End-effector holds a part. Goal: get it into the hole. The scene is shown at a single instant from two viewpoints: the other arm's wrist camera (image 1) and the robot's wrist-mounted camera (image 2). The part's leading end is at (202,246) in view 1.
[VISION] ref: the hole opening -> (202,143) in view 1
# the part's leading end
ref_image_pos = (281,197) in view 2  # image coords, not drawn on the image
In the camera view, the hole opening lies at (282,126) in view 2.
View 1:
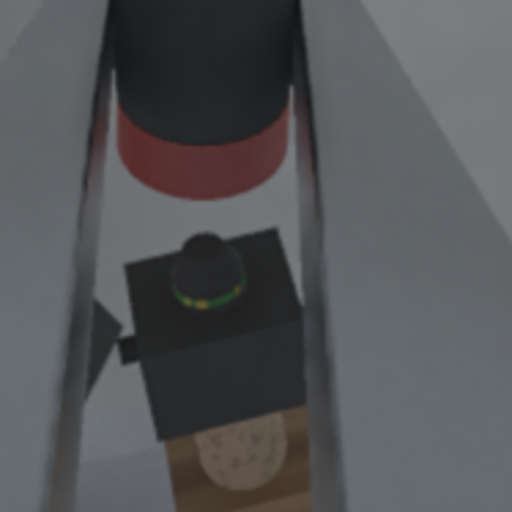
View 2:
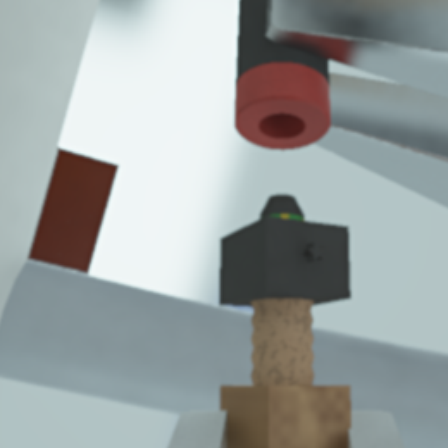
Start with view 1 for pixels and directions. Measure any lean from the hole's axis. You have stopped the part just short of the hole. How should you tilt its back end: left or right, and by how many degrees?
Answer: Left, 10°
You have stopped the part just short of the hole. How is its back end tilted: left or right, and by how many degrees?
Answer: Right, 10°
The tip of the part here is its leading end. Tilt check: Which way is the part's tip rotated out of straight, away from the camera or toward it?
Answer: The tip is rotated 4° away from the camera.
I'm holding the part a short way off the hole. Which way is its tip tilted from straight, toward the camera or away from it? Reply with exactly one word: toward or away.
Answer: away
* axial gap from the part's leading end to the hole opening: 11.9 mm
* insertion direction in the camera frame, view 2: [0.00, -0.91, 0.41]
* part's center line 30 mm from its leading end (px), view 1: (250,484)
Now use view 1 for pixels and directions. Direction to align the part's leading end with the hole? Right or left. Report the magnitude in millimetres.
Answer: left, 0.1 mm
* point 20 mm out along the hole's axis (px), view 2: (281,249)
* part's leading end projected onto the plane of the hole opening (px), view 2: (282,127)
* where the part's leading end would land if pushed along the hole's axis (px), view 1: (203,143)
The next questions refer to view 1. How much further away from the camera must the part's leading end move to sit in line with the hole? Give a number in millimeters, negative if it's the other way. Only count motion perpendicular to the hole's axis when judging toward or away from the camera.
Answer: 0.0
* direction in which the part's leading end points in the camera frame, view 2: [-0.01, -0.97, 0.24]
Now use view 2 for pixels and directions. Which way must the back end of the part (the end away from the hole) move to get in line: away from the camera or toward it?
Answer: Toward it
